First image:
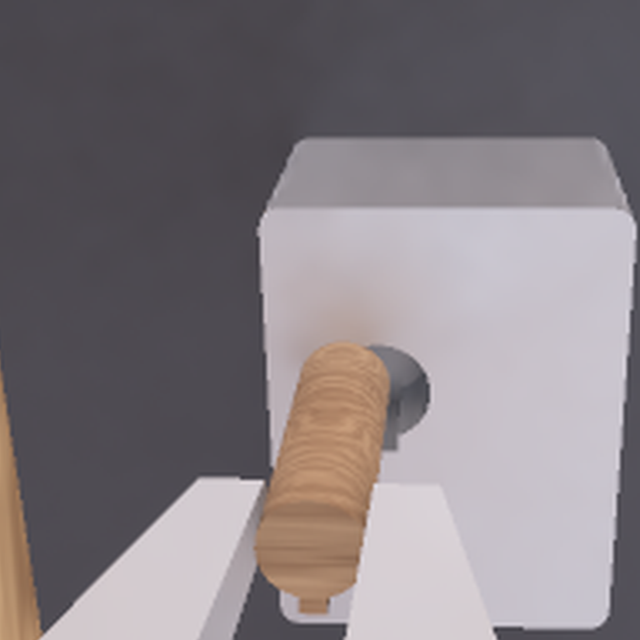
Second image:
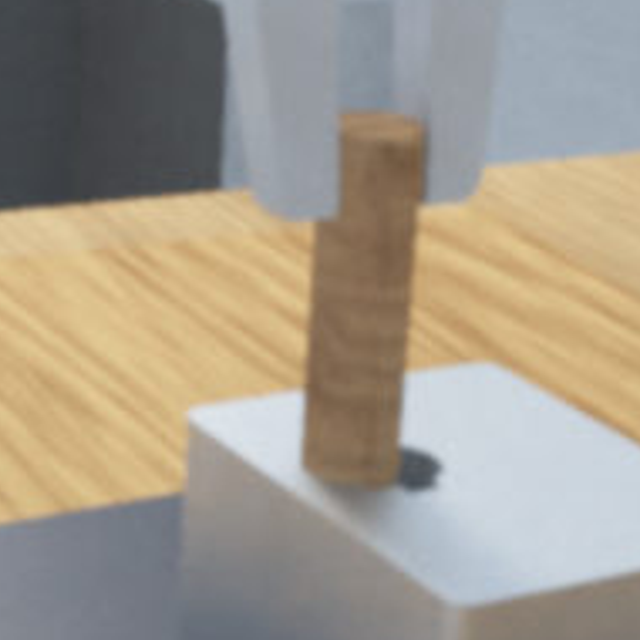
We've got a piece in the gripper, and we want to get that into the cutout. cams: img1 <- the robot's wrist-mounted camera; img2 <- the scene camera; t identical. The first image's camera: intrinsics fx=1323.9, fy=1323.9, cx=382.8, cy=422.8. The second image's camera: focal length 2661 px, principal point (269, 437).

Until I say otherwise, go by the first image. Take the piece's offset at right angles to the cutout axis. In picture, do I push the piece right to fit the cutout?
Yes
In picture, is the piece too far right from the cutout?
No
